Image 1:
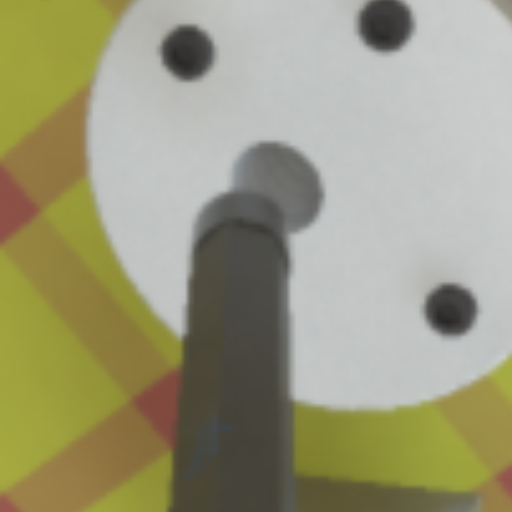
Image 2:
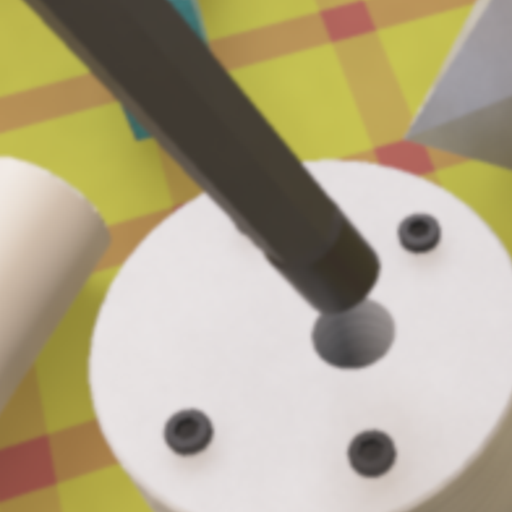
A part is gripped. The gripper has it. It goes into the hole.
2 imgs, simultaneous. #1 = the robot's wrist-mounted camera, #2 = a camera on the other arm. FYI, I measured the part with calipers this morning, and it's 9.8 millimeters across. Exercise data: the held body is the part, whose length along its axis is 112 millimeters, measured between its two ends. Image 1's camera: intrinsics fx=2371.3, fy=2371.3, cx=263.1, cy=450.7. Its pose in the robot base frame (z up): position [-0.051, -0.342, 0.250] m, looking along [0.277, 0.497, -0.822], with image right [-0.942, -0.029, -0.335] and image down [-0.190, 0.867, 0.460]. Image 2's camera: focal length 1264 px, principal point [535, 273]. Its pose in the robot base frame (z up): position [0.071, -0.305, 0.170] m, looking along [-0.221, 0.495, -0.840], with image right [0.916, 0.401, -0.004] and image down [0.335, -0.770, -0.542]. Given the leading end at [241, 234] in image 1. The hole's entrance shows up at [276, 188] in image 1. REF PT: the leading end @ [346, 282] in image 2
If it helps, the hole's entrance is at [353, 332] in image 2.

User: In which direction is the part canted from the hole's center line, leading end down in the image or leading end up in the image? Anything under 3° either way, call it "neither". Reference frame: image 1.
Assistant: down
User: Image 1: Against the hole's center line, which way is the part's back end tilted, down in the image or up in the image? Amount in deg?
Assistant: up, 5.8°
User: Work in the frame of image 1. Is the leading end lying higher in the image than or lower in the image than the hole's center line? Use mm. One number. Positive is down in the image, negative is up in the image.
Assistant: 0.8
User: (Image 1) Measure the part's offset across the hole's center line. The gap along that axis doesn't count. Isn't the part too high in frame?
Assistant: No
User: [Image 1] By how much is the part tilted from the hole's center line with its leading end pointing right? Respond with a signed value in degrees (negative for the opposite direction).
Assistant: -19.5
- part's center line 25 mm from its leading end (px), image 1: [238, 322]
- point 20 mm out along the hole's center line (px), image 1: [206, 266]
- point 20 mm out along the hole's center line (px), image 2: [330, 238]
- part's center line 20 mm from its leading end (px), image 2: [254, 178]
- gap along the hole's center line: 10.2 mm
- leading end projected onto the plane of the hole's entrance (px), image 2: [357, 327]
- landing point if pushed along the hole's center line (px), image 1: [275, 195]
